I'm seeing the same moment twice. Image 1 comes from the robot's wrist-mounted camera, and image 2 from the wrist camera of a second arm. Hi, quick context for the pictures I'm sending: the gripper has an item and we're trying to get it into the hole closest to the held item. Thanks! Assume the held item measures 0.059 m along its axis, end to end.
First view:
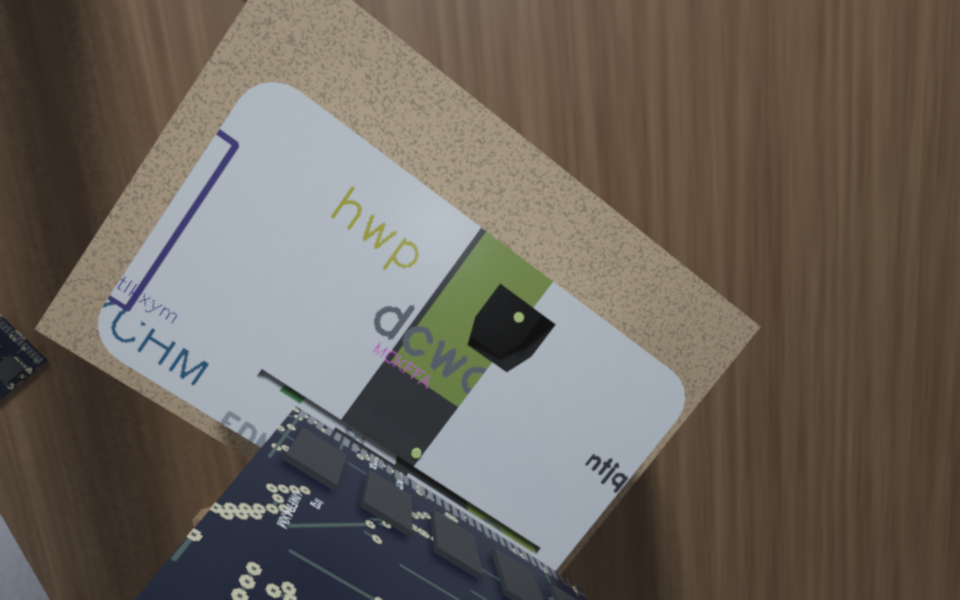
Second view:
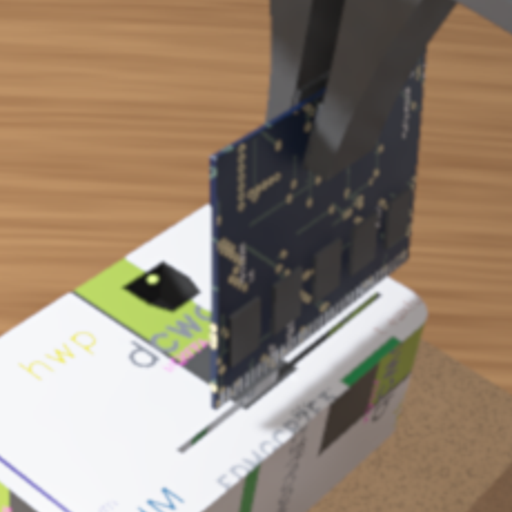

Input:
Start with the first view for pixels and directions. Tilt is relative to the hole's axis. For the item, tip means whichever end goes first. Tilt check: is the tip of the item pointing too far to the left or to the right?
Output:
left
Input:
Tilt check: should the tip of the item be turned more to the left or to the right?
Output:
right
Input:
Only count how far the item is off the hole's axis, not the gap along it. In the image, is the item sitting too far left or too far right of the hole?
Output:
Right
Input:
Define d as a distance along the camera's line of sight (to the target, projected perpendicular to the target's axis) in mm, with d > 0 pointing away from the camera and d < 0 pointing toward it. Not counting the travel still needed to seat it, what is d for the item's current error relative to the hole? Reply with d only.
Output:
5
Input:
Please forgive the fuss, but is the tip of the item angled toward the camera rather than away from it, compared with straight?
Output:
No
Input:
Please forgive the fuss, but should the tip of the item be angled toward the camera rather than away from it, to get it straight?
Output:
Yes
